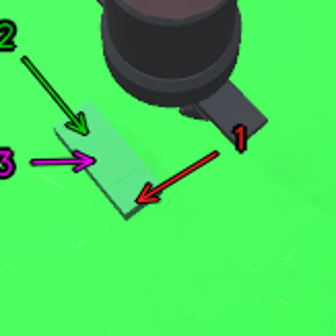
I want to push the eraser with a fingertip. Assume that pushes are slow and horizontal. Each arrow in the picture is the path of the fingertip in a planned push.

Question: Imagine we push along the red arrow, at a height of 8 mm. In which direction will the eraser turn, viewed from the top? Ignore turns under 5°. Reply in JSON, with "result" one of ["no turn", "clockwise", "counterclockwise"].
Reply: {"result": "clockwise"}
